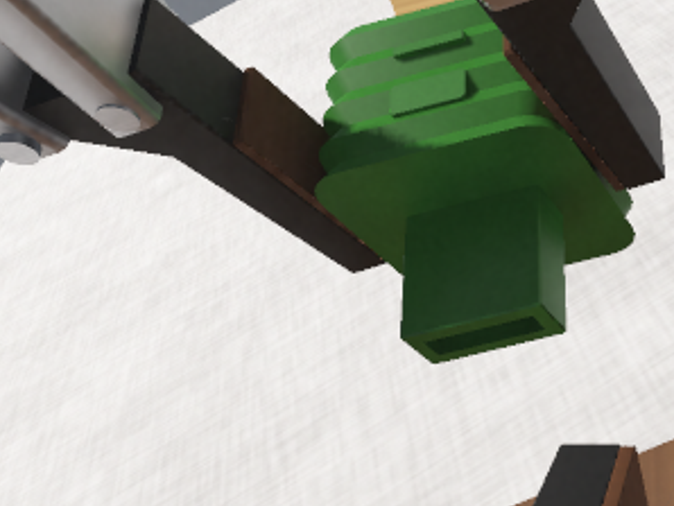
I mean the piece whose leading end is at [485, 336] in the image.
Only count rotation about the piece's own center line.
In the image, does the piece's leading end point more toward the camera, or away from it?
Toward

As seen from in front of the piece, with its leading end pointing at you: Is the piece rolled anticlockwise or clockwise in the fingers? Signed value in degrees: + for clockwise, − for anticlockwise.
4
